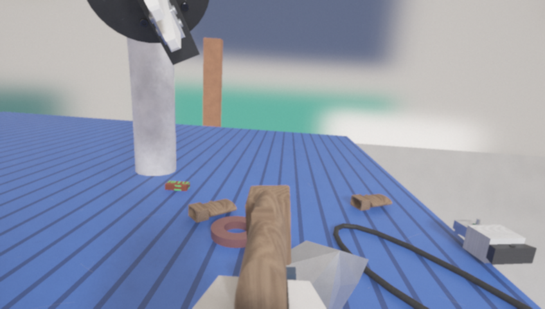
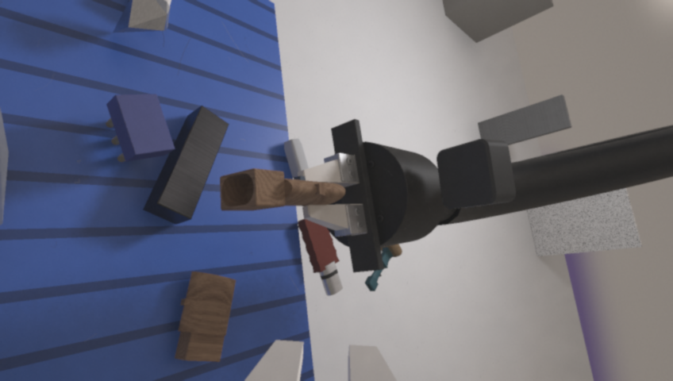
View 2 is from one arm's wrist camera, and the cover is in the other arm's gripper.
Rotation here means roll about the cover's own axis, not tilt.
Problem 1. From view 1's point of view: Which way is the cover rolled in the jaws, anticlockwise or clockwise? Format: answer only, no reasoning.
anticlockwise

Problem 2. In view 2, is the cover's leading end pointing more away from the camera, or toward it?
toward

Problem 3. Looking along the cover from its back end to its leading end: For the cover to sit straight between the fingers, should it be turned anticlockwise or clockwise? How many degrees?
clockwise, 5 deg
